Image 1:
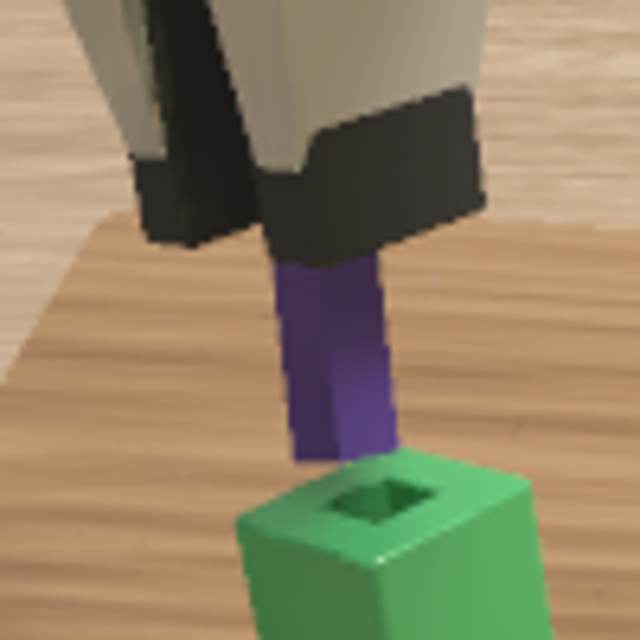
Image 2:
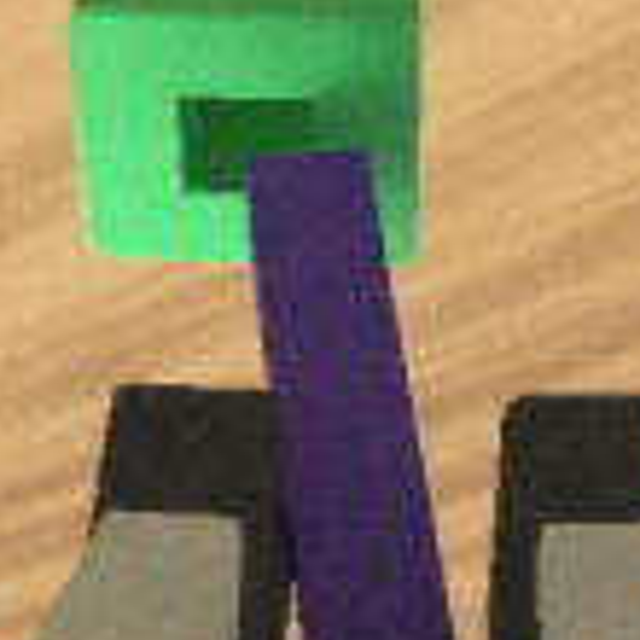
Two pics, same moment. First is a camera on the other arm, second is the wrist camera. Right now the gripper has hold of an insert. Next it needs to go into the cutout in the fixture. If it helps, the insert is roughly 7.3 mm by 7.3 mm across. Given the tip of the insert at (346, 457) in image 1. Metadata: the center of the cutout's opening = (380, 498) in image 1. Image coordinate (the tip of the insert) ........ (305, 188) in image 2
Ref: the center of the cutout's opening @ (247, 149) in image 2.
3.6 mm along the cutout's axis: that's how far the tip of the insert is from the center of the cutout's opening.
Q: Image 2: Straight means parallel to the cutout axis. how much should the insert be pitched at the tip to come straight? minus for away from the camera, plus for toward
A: -10.7°
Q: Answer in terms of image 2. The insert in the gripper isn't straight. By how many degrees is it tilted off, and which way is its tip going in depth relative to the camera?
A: 10.7°, tip toward the camera
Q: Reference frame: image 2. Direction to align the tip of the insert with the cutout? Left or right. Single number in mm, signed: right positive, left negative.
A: -3.8
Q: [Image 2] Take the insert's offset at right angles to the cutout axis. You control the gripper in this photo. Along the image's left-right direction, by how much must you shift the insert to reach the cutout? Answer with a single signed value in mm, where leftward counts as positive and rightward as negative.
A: +3.8 mm
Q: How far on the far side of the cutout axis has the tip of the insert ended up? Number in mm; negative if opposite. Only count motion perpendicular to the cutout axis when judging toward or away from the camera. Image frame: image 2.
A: -0.6
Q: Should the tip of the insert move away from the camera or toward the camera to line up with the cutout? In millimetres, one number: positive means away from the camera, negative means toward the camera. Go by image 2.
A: 0.6
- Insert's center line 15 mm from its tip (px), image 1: (329, 298)
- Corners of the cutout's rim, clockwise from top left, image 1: (321, 506), (384, 476), (439, 491), (376, 522)
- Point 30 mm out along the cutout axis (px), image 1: (330, 189)
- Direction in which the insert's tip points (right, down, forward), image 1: [0.09, 0.98, 0.18]
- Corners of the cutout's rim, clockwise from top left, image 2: (179, 99), (311, 103), (312, 198), (185, 193)
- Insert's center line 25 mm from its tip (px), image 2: (362, 556)
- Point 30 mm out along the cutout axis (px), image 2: (202, 531)
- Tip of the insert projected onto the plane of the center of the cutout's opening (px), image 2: (308, 148)
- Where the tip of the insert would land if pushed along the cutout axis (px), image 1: (352, 492)
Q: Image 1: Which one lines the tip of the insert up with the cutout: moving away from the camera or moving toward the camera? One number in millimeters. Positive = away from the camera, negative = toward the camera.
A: -2.9
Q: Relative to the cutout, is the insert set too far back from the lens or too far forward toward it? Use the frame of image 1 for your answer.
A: Too far back from the lens, 2.9 mm.
